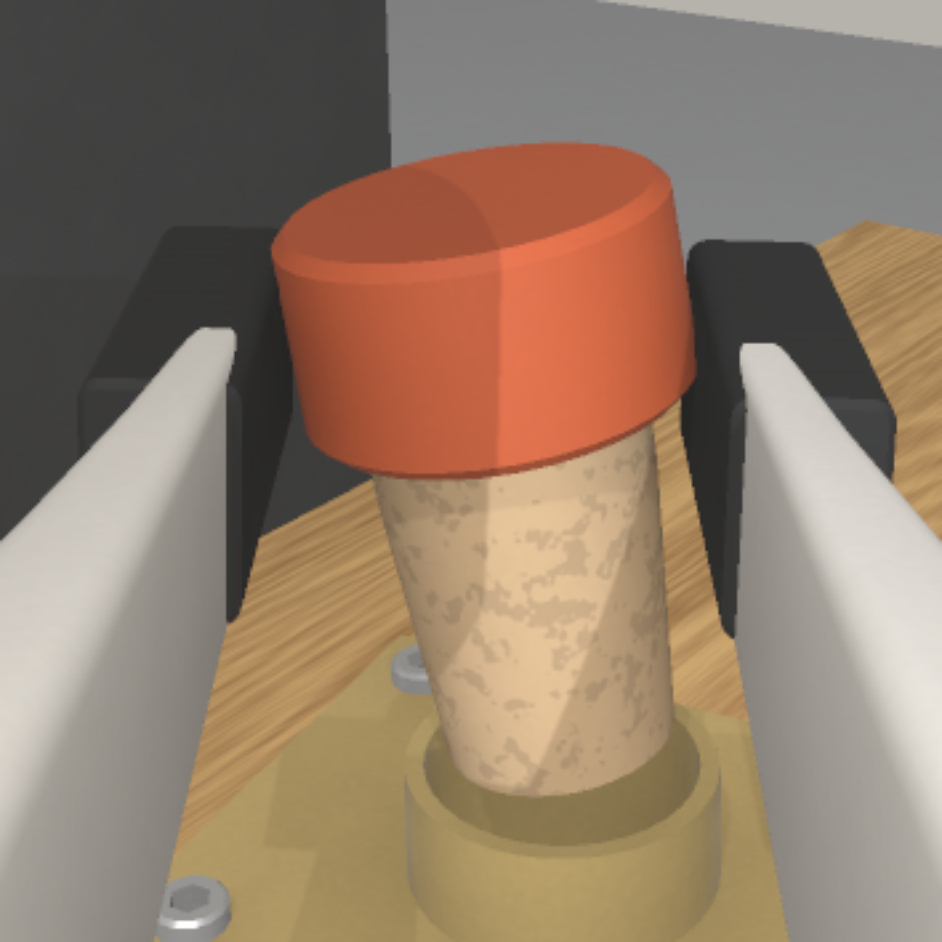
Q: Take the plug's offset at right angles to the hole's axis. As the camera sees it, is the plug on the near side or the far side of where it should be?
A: the near side

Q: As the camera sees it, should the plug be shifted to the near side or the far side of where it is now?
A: the far side

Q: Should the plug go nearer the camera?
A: No

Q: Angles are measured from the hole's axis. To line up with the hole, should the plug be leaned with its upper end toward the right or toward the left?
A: Its upper end should be leaned toward the right.

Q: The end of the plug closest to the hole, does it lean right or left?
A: It leans right.

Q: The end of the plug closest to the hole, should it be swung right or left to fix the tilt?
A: It should be swung left.
